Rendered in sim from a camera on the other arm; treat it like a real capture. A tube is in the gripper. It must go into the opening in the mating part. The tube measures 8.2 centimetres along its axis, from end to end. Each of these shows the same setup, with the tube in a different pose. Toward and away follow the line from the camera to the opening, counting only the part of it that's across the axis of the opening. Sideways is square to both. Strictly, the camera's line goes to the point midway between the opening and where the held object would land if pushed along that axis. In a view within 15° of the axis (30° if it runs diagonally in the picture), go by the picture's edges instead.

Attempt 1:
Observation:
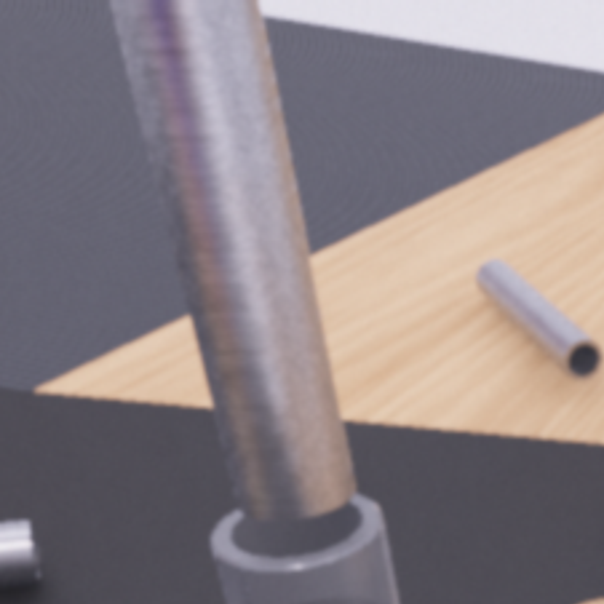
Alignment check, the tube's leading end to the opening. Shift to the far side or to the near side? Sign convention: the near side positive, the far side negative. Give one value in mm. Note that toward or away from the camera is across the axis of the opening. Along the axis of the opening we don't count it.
1.6

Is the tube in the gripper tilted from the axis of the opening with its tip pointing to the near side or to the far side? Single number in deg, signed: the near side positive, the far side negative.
3

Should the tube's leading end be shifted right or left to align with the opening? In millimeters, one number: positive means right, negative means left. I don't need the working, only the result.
-0.8
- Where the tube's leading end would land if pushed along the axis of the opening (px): (302, 518)

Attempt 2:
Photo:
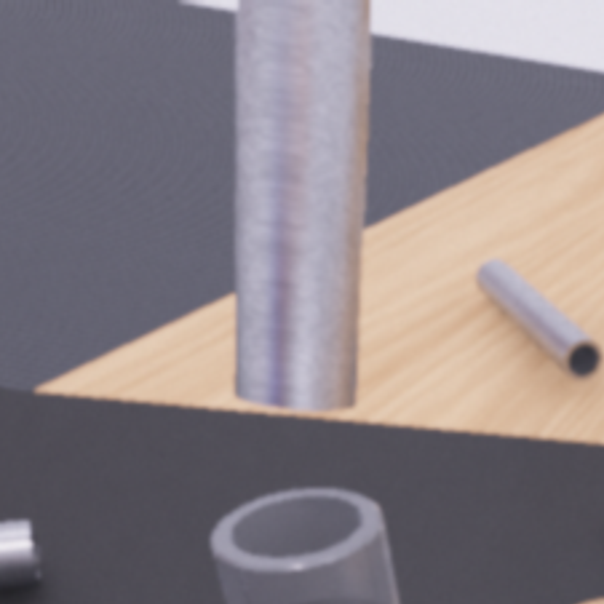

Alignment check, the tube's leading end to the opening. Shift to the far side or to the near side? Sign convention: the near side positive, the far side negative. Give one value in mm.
5.6

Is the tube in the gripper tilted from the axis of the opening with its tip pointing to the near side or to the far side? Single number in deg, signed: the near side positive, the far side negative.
12

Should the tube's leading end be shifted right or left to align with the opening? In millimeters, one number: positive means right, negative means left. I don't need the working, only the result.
-3.2
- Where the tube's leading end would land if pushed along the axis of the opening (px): (319, 501)

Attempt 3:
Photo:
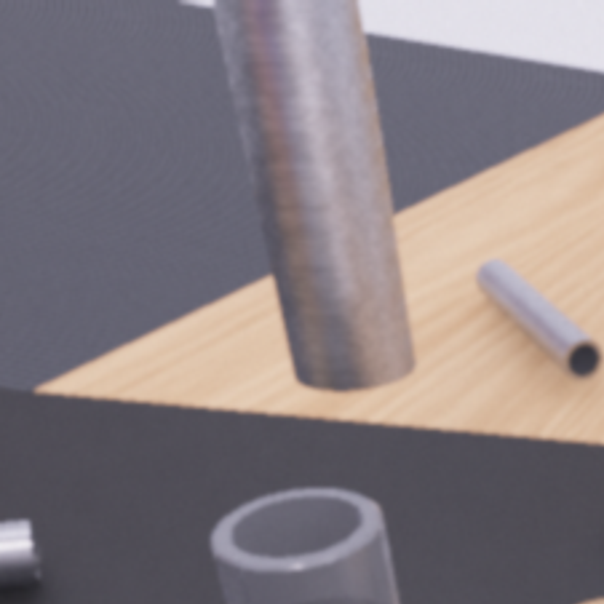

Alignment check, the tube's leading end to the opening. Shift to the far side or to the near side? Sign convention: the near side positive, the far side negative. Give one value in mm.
0.2

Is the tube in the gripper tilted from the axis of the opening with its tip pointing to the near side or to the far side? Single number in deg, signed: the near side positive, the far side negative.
0

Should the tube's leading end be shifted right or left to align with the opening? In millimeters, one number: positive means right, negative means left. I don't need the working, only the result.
-10.6
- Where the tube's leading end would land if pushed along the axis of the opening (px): (382, 511)

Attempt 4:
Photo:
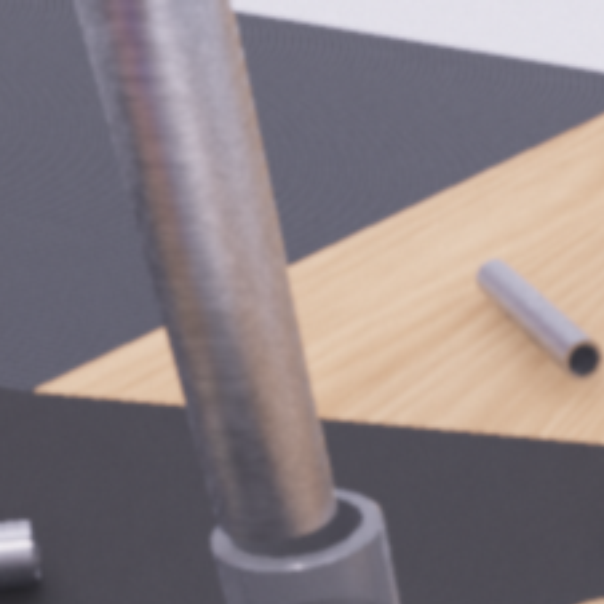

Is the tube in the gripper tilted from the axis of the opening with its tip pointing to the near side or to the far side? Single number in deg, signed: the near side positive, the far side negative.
0

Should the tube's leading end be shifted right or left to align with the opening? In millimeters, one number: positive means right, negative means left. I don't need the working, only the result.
1.9
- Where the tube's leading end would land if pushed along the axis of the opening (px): (281, 528)

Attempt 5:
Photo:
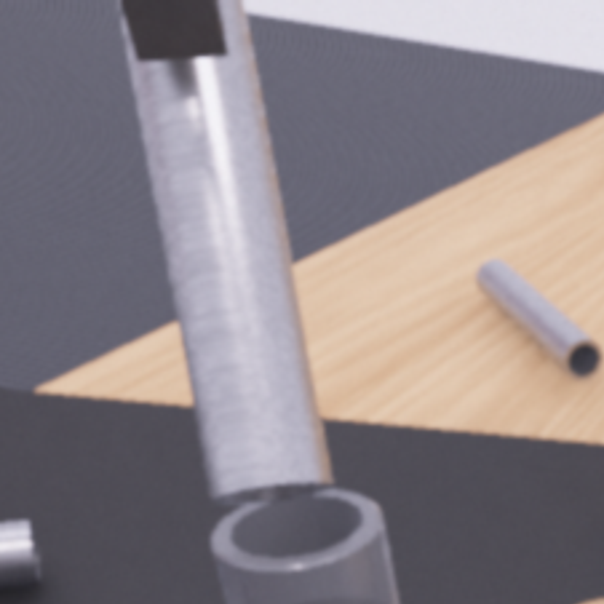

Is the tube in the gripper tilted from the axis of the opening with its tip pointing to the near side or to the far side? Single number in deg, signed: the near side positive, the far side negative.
34

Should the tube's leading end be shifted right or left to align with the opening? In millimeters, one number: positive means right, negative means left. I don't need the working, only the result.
1.9
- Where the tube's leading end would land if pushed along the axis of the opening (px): (281, 528)

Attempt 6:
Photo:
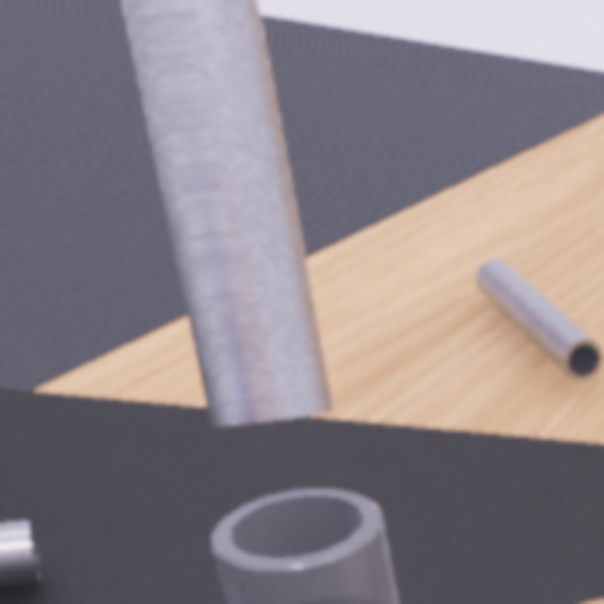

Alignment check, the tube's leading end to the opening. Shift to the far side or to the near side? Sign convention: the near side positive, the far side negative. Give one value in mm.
2.0

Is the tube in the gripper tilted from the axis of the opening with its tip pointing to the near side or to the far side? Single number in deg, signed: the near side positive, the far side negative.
21
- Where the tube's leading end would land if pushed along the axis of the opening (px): (296, 518)

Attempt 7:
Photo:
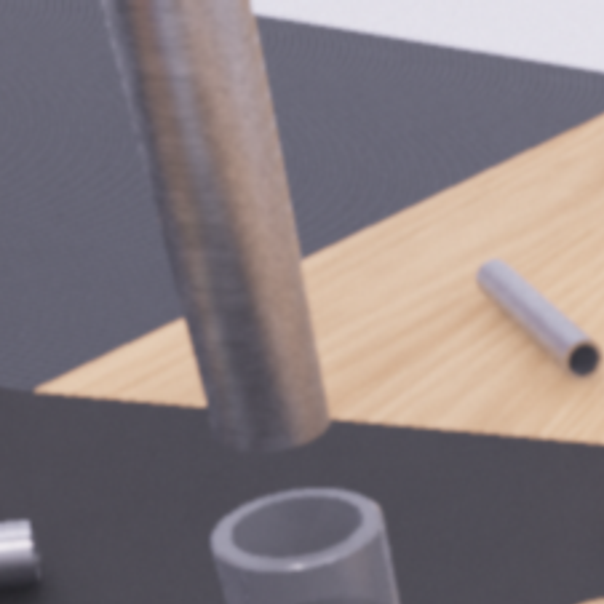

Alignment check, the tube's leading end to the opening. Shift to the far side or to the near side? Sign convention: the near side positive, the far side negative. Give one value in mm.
9.3

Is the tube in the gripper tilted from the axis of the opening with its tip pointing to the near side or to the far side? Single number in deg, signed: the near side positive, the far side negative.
-6

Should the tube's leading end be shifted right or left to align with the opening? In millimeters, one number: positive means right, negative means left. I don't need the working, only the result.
0.1
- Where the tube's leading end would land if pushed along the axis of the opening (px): (289, 493)

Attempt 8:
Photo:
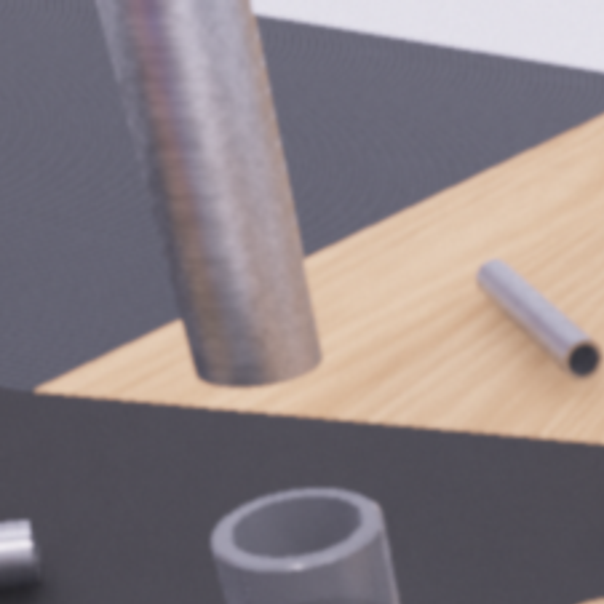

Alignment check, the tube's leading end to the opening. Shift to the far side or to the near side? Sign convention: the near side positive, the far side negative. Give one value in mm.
0.0

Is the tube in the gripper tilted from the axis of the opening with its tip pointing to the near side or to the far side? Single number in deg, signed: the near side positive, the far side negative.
0

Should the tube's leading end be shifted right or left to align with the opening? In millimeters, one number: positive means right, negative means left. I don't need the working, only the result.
0.0
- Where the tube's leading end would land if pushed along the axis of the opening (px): (297, 525)
